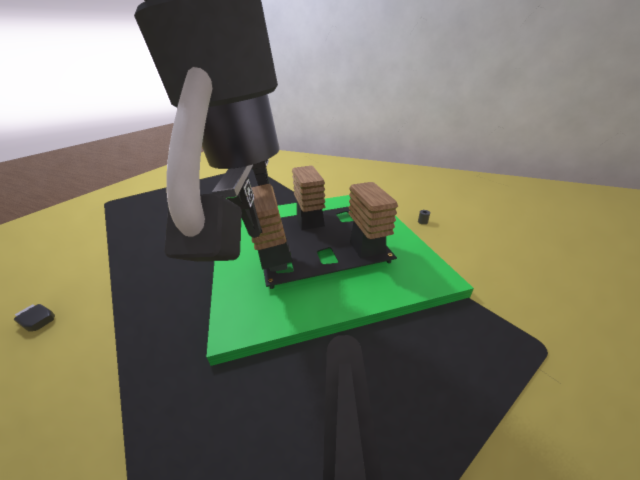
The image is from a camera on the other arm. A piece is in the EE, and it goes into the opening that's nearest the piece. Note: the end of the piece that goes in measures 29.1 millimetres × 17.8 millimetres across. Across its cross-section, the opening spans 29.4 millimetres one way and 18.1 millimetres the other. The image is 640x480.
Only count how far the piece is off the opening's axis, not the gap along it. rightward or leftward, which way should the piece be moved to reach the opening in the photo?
rightward
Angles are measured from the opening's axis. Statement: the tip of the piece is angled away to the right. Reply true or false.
true
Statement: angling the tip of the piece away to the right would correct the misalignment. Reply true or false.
false
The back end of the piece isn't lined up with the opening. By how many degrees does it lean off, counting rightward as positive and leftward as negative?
-6°
